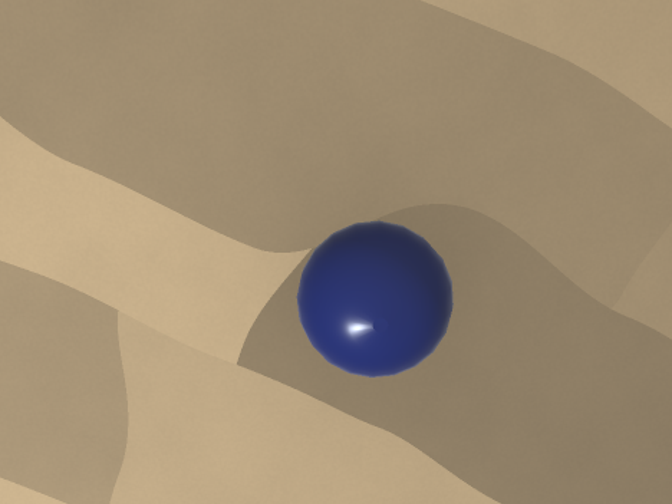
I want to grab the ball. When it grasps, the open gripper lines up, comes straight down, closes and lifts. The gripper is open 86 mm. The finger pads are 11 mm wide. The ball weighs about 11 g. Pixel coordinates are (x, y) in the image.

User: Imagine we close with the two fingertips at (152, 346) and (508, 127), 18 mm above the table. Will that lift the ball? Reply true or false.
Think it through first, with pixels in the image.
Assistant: Way in: clear.
The fingers overlap it by 10 mm from their tips.
They meet a corner or a slope.
That's too steep for friction to hold.
Answer: false
